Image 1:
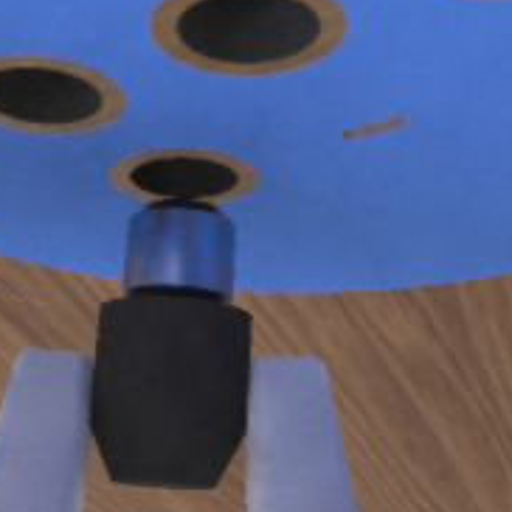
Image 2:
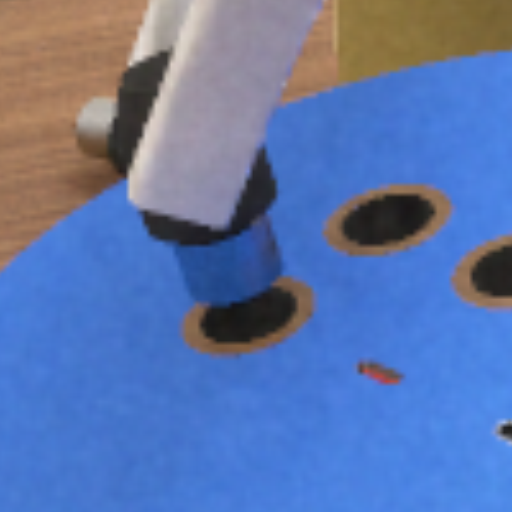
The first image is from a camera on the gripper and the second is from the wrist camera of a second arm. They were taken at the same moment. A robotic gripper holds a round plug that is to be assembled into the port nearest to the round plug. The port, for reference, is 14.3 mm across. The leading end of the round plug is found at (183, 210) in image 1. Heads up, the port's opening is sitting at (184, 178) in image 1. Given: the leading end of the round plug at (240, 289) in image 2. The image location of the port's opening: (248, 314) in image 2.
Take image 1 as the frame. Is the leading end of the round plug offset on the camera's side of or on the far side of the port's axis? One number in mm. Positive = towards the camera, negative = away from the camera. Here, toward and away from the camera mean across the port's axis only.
-0.2
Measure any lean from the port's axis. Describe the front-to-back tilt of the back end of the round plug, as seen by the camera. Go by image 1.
Leaning away from the camera
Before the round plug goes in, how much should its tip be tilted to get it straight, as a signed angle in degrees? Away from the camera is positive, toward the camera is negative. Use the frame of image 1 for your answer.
+2°
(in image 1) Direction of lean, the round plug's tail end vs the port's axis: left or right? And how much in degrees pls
2° left
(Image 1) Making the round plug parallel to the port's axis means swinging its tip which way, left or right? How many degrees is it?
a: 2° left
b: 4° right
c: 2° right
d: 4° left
a
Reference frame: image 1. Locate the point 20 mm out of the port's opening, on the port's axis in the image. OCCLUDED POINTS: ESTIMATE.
(178, 324)
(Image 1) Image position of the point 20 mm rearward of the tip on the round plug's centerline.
(172, 360)
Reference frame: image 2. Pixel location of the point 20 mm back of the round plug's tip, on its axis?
(199, 169)
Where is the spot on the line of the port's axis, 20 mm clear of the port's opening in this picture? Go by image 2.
(213, 197)
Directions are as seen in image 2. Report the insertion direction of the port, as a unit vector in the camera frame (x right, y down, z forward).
[0.16, 0.84, 0.52]
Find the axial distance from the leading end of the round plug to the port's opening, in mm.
4.5
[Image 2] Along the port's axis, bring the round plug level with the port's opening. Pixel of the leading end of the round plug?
(247, 315)
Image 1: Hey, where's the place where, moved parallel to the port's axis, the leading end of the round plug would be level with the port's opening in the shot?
(184, 179)
